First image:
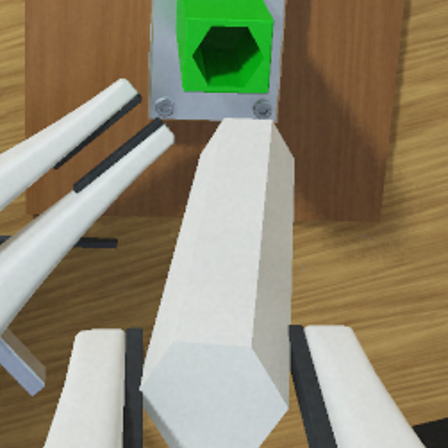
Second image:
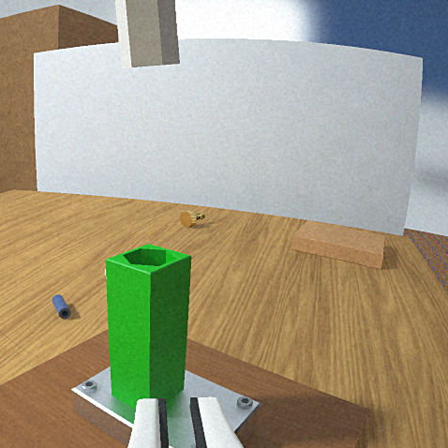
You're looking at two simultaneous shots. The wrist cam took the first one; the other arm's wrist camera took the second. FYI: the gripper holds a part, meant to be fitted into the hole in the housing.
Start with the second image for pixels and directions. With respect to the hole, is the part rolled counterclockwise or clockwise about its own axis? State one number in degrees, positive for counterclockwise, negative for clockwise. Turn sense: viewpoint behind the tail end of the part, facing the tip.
+2
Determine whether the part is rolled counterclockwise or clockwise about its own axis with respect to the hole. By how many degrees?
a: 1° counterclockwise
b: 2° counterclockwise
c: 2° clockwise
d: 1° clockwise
b
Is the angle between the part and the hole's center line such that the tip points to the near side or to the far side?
far side
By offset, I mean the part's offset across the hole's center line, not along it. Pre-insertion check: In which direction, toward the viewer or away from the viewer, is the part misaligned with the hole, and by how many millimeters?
Toward the viewer, 2 mm
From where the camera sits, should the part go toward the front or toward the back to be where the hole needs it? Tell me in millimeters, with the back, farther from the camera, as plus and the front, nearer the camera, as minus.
+2 mm
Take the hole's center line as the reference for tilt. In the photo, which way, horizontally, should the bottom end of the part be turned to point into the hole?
Left
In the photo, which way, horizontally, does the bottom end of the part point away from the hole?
Right
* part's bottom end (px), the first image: (247, 157)
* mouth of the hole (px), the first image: (228, 56)
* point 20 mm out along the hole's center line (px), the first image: (235, 81)
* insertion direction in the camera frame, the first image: [-0.02, -0.28, 0.96]
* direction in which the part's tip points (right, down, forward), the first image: [0.14, -0.28, 0.95]
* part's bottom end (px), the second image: (150, 65)
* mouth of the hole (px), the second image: (149, 256)
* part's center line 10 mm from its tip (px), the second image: (147, 35)
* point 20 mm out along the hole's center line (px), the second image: (149, 200)
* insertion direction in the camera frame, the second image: [-0.02, 0.92, 0.39]
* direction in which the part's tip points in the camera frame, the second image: [0.08, 0.86, 0.51]
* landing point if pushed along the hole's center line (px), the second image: (147, 258)
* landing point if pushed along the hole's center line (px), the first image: (221, 59)
